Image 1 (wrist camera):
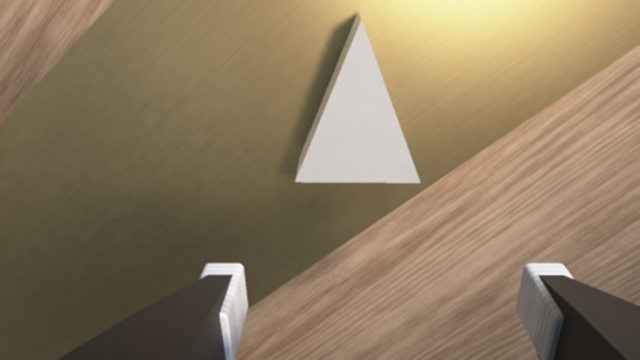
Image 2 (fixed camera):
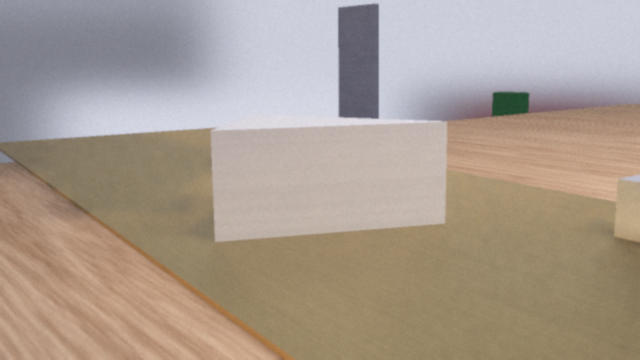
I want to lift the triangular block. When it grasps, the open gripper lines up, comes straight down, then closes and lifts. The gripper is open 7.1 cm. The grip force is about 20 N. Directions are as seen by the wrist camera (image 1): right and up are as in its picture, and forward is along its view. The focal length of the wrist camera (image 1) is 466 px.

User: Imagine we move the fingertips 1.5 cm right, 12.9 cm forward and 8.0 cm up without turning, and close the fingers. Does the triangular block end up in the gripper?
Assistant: Yes.
